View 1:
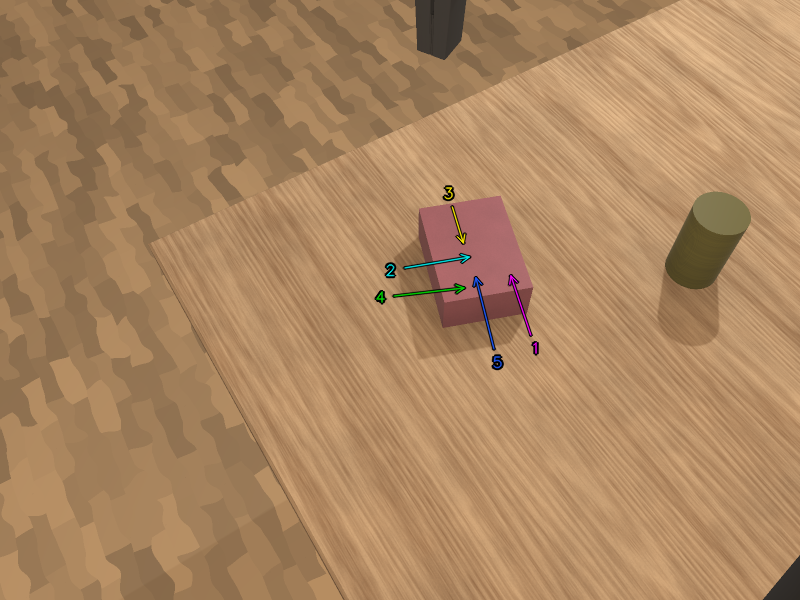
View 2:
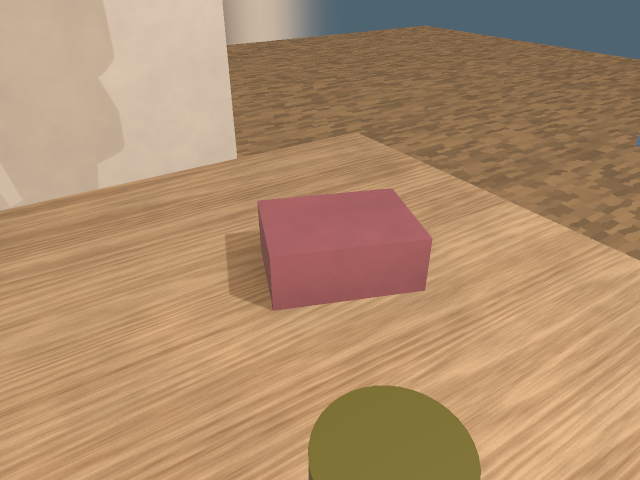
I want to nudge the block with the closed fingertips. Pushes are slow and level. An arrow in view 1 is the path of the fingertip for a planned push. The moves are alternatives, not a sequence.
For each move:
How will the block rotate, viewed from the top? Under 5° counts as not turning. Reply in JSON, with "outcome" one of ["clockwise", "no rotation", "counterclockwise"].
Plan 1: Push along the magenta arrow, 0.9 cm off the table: {"outcome": "counterclockwise"}
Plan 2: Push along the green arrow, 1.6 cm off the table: {"outcome": "counterclockwise"}
